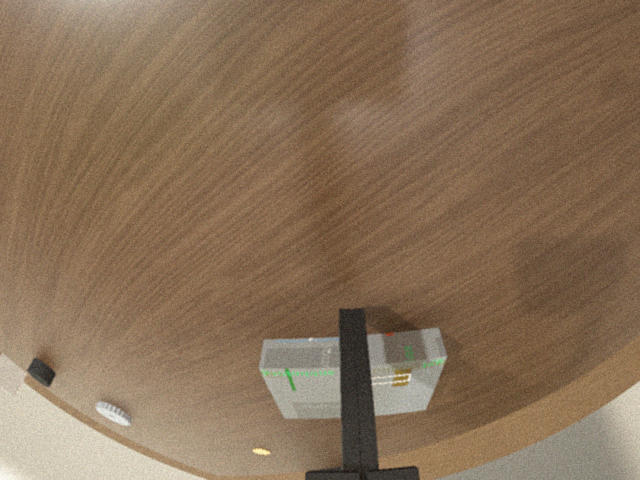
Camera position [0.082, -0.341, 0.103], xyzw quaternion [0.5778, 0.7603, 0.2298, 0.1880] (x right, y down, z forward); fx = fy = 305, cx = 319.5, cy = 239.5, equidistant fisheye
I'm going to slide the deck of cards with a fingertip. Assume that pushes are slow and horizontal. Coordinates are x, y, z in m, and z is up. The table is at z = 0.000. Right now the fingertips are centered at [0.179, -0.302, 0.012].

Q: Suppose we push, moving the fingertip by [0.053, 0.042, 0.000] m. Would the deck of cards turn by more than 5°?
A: Yes.
